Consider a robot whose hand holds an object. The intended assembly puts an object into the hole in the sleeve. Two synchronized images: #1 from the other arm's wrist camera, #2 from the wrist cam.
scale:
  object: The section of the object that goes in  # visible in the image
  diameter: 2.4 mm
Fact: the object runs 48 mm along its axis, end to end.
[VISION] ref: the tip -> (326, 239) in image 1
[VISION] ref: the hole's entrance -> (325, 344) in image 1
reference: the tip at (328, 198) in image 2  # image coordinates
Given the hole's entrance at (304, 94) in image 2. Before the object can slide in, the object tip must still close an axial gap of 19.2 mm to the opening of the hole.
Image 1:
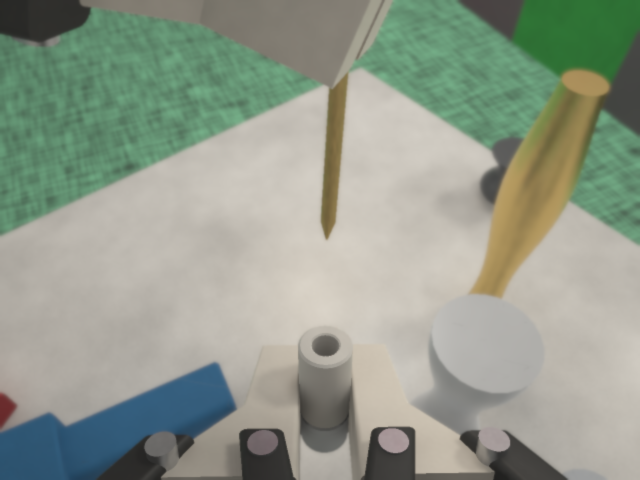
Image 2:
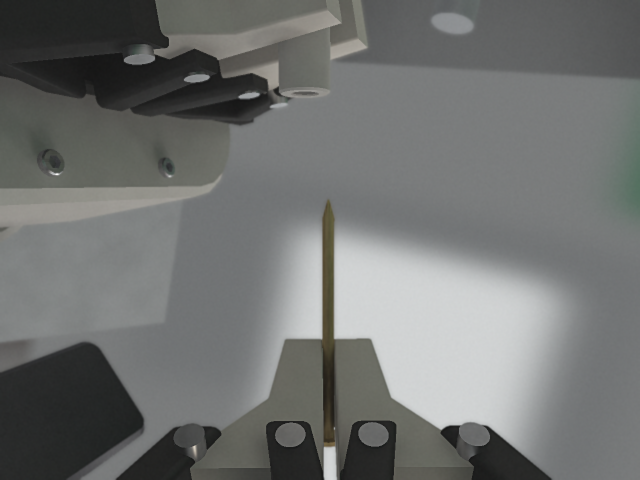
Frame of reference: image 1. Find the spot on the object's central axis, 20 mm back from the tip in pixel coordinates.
(335, 120)

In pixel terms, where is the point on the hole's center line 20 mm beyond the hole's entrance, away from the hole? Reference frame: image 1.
(326, 253)

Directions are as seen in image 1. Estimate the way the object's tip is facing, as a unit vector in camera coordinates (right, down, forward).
[-0.05, 0.78, 0.62]

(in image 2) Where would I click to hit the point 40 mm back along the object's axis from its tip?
(328, 401)

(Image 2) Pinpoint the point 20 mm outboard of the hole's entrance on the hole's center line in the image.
(305, 203)

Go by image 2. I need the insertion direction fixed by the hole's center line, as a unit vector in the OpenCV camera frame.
[-0.01, -0.99, -0.11]

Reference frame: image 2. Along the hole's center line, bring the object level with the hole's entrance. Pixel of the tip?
(327, 92)

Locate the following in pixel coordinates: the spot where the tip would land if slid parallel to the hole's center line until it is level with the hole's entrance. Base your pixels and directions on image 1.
(325, 325)

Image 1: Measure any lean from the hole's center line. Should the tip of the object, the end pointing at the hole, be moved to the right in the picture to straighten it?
Yes

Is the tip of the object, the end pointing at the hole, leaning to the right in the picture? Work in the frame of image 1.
No

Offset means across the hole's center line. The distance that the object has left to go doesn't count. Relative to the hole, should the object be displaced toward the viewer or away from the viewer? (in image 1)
Toward the viewer

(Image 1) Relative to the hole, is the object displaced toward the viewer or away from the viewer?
Away from the viewer

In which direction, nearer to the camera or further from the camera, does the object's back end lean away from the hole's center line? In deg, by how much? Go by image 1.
Nearer, 1.3°
